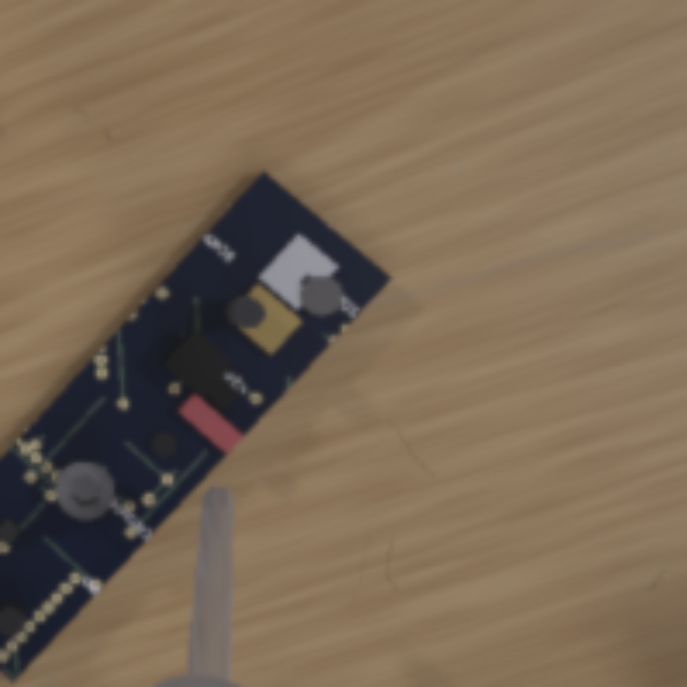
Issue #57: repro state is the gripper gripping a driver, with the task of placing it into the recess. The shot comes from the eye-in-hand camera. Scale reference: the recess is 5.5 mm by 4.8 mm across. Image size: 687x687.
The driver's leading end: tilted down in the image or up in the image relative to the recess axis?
up

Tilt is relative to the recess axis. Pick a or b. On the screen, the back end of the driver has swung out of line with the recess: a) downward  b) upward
a

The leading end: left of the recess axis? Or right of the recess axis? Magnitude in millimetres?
right, 20.0 mm
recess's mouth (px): (85, 490)
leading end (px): (218, 498)
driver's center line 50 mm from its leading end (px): (210, 627)
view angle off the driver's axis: 17 degrees

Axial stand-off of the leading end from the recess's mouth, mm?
Unclear when looking along the axis: about 0 to 22 mm. A look from the side would settle it.
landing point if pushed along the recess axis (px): (211, 488)
